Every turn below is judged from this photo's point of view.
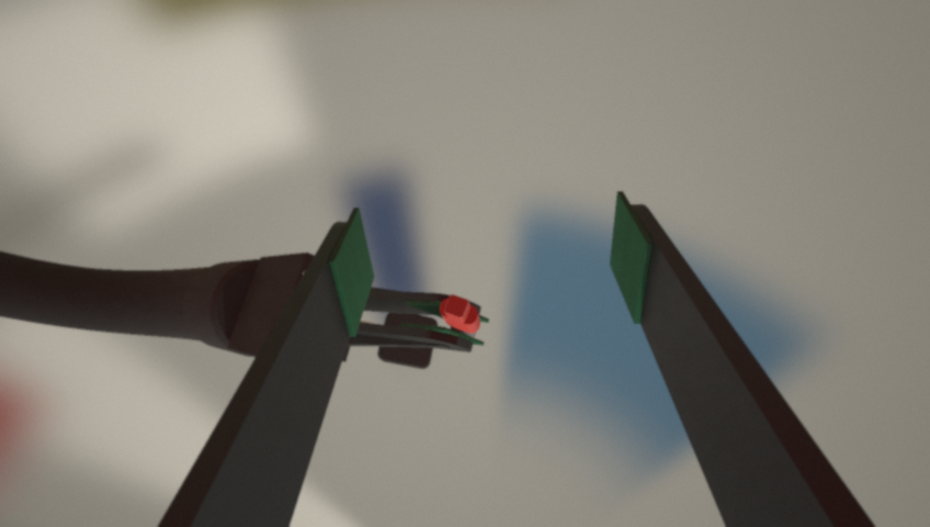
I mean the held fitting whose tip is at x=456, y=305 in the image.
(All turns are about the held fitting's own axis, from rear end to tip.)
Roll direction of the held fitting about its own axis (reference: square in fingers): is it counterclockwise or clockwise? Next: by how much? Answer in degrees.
8° clockwise
